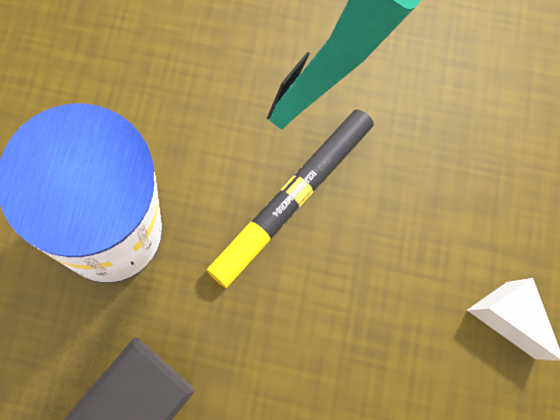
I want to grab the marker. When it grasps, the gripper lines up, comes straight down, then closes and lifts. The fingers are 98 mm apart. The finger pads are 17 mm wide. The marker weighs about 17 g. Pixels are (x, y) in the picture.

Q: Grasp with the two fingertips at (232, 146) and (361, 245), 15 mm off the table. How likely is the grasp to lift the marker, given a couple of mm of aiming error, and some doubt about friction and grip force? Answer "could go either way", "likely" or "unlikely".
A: unlikely
